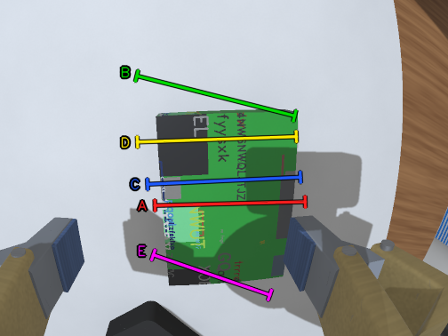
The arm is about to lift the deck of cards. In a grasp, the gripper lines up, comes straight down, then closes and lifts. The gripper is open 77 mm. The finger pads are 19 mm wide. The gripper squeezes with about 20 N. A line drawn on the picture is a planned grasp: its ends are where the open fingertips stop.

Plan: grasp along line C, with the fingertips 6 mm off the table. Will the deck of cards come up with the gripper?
Yes.
